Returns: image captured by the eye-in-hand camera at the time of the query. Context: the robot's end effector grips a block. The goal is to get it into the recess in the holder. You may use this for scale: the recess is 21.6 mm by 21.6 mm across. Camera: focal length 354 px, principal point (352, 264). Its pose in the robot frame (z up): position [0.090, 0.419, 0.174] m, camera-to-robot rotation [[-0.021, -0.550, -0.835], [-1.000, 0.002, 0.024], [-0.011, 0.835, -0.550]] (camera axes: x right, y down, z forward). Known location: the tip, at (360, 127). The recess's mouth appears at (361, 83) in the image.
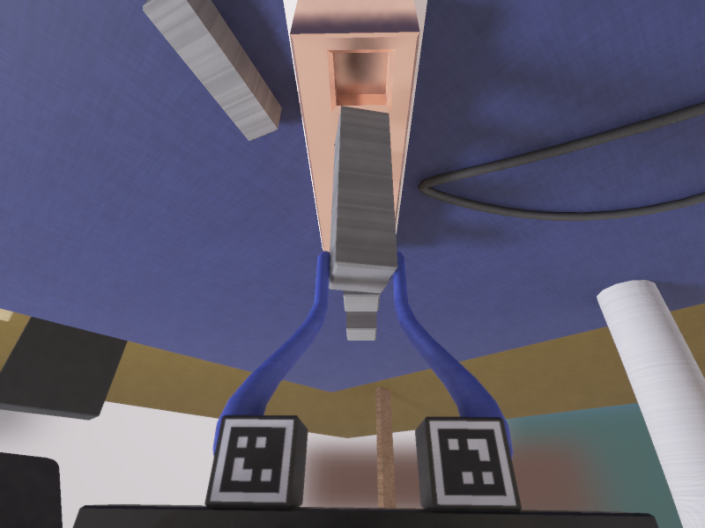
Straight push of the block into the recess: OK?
No. Swing the block's rear end 5.1° closer to the camera, pivoting on its tip. Turn it 11.2° counterclockwise, as seen from its rear end. Shift the block 8.0 mm closer to the camera. Then push it straight in.
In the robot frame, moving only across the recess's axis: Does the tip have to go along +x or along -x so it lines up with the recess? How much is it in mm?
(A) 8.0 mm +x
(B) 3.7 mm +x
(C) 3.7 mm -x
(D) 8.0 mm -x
A
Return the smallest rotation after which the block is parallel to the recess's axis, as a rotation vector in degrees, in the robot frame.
[0, 5, 0]
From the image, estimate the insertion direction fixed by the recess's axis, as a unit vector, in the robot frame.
[0.00, 0.00, -1.00]
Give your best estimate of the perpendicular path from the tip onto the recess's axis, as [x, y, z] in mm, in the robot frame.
[8.0, -0.3, 0.0]
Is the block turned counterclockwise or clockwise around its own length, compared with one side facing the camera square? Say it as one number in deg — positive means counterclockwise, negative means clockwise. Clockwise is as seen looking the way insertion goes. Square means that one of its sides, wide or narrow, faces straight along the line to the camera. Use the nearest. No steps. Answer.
-11.2
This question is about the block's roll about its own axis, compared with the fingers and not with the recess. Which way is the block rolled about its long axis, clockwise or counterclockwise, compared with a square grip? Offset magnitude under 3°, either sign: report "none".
clockwise
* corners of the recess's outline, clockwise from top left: (332, 55), (390, 54), (386, 107), (335, 108)
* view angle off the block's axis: 40.6°
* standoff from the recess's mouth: 17.2 mm
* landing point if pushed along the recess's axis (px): (360, 101)
